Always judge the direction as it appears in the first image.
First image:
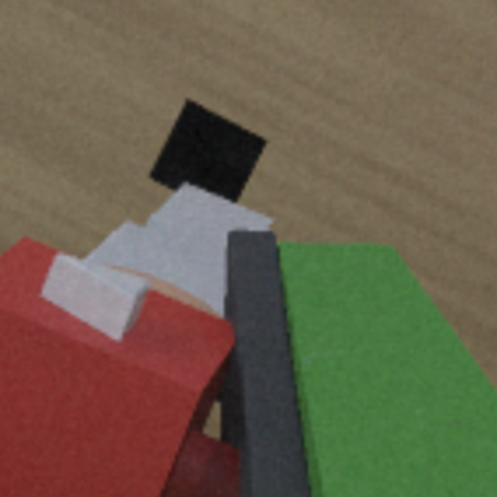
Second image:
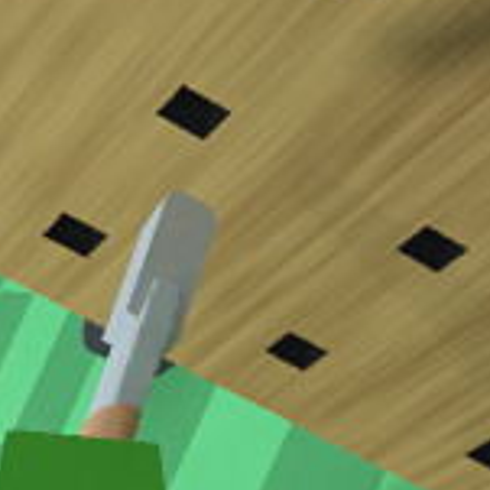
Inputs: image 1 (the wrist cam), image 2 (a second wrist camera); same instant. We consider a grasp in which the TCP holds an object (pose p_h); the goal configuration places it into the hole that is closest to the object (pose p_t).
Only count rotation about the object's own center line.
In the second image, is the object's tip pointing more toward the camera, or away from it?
Away
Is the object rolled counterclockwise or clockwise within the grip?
Clockwise
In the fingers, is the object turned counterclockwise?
No
